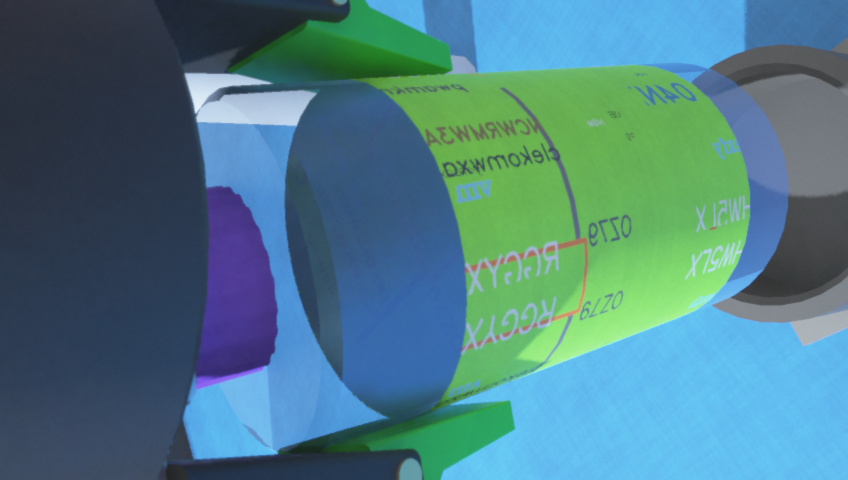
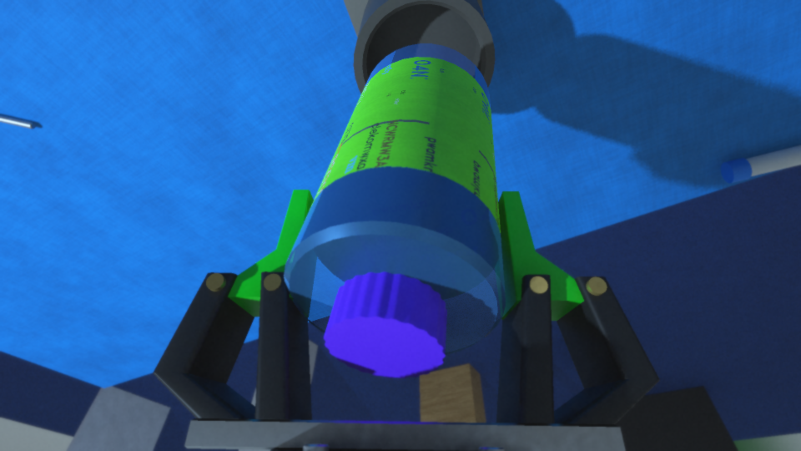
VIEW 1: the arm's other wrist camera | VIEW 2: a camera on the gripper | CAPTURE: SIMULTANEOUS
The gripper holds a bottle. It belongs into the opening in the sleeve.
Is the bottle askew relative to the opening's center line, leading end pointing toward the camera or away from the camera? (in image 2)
Away

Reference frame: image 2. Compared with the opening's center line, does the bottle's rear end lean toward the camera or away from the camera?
Toward

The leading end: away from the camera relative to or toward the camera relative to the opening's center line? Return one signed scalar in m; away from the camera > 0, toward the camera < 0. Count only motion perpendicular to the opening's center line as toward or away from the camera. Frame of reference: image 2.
0.0011

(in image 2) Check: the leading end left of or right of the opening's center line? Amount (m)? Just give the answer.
Left, 0.0001 m

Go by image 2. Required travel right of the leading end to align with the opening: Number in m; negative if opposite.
0.0001

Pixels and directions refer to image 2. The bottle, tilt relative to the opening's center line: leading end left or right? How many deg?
Right, 6 degrees
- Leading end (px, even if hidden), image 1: [673, 186]
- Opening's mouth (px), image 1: [758, 186]
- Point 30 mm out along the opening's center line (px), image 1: [690, 187]
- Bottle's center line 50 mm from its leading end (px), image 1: [518, 219]
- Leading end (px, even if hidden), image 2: [425, 107]
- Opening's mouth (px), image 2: [423, 69]
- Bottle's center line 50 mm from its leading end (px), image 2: [414, 172]
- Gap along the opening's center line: 0.0385 m
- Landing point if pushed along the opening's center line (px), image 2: [423, 71]
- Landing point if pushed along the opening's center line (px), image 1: [762, 185]

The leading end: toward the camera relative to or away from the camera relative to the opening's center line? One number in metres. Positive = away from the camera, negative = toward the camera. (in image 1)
-0.0011
